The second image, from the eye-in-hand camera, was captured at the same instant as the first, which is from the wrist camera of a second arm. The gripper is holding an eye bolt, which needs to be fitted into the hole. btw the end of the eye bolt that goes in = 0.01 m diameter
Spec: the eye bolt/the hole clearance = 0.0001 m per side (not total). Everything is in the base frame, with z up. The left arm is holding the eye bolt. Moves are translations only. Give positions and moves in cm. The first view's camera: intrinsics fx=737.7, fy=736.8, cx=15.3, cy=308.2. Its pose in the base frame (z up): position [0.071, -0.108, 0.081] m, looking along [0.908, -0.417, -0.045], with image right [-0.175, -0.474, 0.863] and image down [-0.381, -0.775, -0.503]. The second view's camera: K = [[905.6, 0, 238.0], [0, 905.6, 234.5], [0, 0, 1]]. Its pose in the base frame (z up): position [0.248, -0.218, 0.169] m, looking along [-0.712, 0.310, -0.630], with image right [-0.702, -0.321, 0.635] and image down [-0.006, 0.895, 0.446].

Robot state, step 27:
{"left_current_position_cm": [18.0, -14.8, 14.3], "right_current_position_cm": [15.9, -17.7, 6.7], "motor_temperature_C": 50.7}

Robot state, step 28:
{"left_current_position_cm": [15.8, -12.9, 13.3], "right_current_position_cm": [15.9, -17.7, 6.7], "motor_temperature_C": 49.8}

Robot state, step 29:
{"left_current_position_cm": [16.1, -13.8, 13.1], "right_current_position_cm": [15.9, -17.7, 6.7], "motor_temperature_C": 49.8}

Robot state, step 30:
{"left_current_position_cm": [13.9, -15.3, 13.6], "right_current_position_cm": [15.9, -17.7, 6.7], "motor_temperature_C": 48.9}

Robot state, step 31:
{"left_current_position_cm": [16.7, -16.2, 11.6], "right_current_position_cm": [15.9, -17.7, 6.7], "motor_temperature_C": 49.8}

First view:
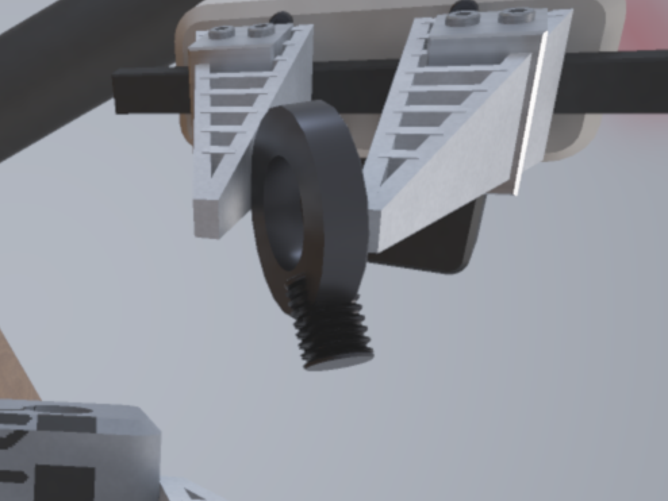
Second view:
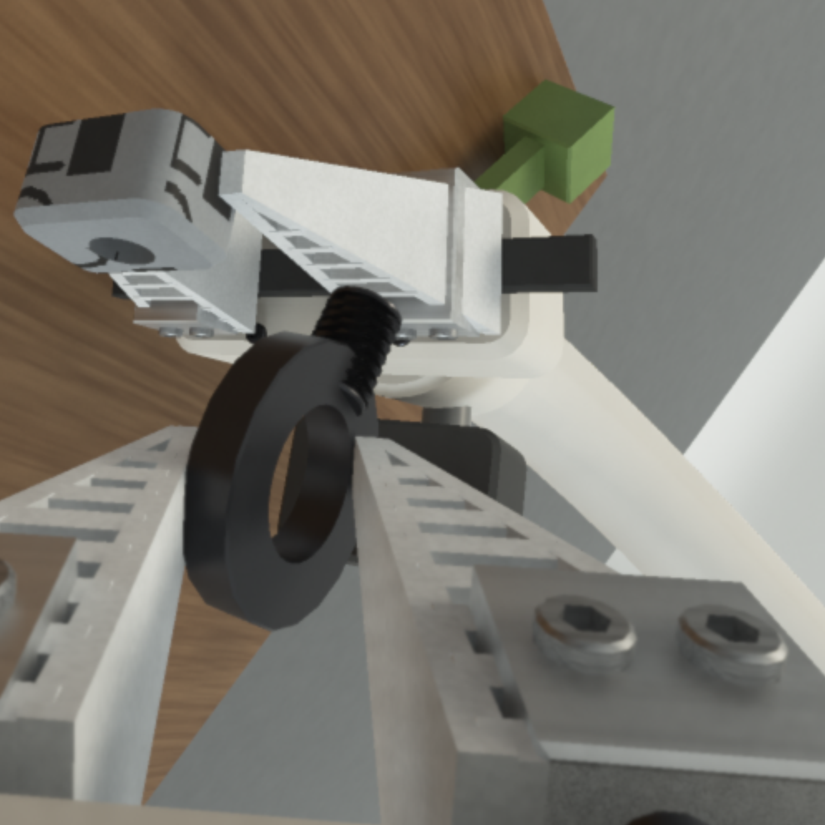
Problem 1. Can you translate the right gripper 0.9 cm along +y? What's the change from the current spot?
[0.0, 0.9, 0.0]

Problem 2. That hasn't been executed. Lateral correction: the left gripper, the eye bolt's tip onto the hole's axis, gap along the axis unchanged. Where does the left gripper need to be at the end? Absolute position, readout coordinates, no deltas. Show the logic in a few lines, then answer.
Now at [16.7, -16.2, 11.6]
Move by [1.2, 1.8, -3.3]
x: 16.7 + 1.2 = 17.9
y: -16.2 + 1.8 = -14.4
z: 11.6 - 3.3 = 8.3
So: [17.9, -14.4, 8.3]
